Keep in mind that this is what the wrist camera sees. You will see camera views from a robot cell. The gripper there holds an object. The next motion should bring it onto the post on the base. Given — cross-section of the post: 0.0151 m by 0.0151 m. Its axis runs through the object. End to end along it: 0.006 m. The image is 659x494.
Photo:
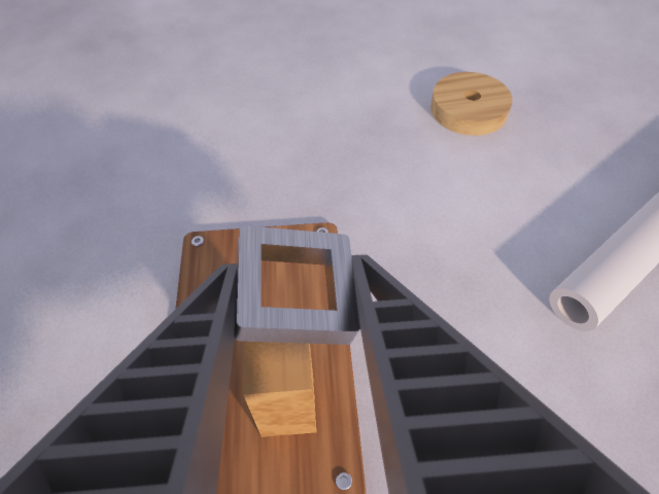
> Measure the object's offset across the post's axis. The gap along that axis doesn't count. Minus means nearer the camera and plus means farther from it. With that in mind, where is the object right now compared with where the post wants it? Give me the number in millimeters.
+9.2 mm
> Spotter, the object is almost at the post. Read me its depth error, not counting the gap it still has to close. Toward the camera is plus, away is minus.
-9.2 mm
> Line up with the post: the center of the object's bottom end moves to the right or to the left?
Left
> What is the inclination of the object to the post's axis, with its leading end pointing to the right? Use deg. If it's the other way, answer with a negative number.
-14
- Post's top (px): (277, 359)
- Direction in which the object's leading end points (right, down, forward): [-0.23, 0.59, 0.77]
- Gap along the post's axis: 13.1 mm
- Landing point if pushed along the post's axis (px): (296, 319)
